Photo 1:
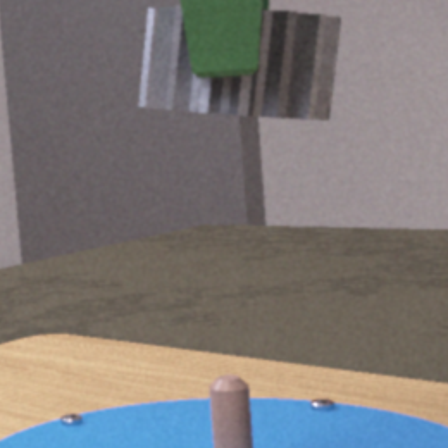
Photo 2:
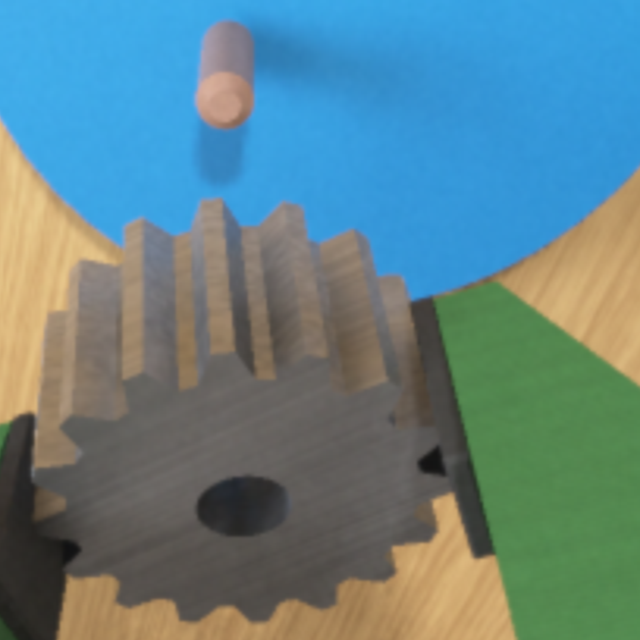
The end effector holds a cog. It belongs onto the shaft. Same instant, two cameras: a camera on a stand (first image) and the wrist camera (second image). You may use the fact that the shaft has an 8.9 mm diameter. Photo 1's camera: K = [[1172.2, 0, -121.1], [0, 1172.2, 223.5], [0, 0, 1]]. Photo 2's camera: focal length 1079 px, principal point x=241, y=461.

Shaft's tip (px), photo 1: x=228, y=377
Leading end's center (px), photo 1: x=232, y=112
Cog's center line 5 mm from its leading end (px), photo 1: x=234, y=90
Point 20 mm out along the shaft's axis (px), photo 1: x=221, y=292
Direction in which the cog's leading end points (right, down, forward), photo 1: [-0.07, 0.99, 0.14]
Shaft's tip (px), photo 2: x=224, y=106
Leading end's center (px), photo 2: x=231, y=354
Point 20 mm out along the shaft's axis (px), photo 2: x=221, y=161
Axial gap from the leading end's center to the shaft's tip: 60.6 mm
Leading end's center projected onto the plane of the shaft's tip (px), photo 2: x=238, y=136
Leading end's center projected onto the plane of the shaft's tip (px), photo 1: x=251, y=376
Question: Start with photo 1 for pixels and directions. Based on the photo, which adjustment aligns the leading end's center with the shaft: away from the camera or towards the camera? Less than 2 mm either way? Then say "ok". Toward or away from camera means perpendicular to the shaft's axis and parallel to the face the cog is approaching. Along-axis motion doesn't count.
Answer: ok
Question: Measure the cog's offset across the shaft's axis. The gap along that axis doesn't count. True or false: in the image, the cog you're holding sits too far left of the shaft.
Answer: False
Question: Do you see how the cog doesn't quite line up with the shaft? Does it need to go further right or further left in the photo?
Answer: It needs to go further left.
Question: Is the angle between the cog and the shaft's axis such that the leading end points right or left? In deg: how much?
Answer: 10° left
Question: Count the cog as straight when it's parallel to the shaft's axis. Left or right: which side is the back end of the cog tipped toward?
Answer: Right
